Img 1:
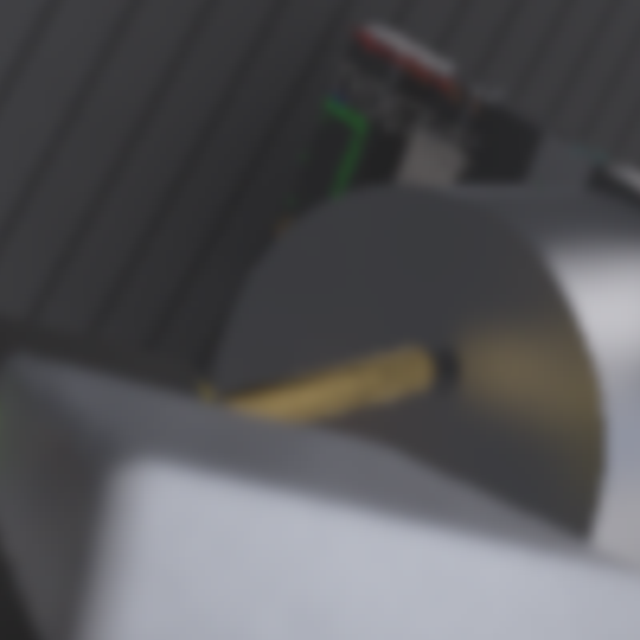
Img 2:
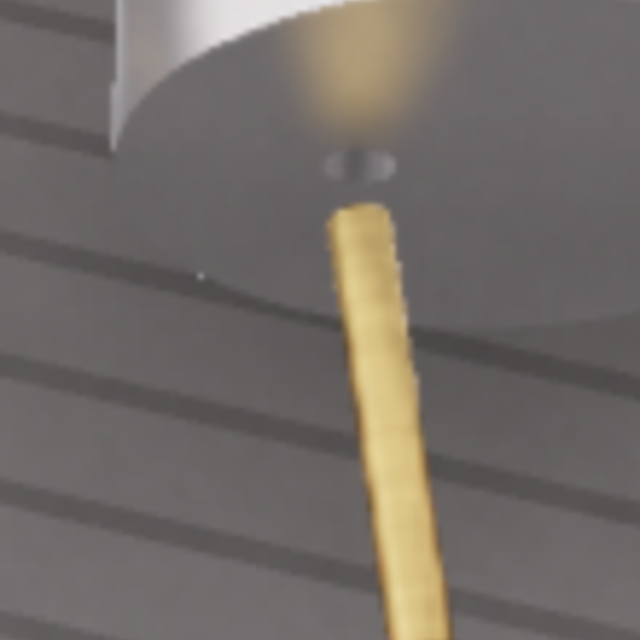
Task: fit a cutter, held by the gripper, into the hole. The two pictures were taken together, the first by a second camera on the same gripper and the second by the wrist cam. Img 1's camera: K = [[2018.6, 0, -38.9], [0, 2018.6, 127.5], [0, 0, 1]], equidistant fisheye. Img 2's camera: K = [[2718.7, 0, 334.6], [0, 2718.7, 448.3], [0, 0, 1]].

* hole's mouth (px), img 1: [440, 369]
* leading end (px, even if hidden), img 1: [418, 368]
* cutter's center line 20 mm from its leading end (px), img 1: [273, 405]
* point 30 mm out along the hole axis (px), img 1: [234, 386]
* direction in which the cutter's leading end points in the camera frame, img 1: [0.79, -0.08, 0.60]
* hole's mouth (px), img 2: [359, 166]
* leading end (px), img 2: [357, 215]
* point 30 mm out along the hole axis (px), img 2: [361, 602]
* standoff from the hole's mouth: 3 mm
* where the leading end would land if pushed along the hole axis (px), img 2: [357, 168]
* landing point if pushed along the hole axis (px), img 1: [439, 366]
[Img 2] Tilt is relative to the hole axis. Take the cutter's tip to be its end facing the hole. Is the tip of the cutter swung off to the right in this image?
No.
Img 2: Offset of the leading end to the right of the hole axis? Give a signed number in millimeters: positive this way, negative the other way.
0
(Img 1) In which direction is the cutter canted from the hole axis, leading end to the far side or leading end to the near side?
near side
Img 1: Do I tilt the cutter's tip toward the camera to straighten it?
No.
